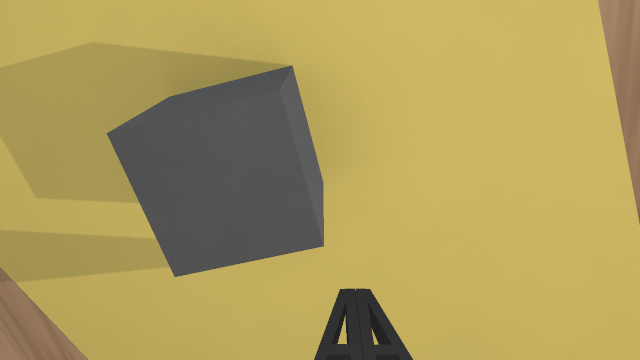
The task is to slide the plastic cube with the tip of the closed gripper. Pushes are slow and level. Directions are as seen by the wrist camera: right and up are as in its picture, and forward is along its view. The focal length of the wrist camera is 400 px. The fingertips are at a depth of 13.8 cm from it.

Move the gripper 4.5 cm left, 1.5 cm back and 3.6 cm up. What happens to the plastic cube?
It slides, and turns clockwise by about 20° (seen from above).

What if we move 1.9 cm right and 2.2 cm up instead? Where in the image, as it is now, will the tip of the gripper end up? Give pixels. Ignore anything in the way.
[410, 229]

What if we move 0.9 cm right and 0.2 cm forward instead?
[380, 292]
